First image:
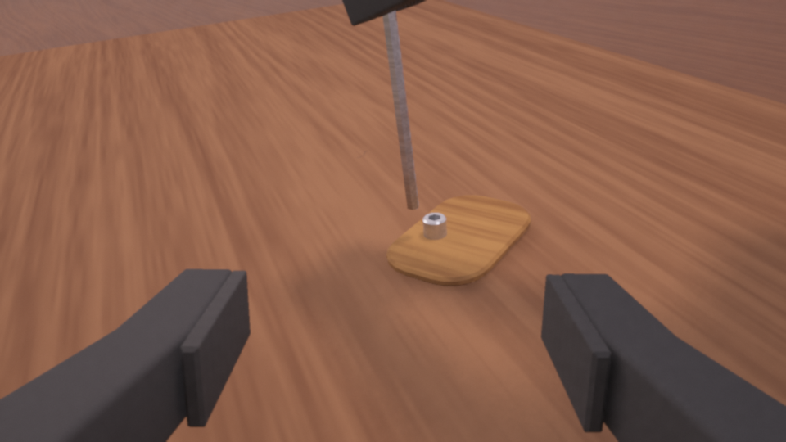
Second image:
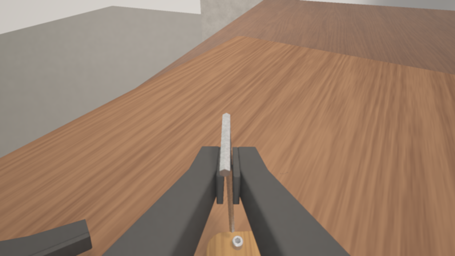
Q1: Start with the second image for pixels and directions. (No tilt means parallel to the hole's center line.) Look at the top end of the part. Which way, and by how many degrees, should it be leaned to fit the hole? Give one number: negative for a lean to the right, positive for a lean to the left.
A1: -3°
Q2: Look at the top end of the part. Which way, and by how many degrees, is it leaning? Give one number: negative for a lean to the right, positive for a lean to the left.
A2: +3°
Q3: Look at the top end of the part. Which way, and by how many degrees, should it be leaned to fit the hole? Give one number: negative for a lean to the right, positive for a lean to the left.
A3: -3°
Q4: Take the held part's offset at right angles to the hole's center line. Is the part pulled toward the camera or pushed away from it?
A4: pushed
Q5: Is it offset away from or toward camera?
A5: Away
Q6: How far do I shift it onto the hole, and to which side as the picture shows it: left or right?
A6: 3 mm to the right
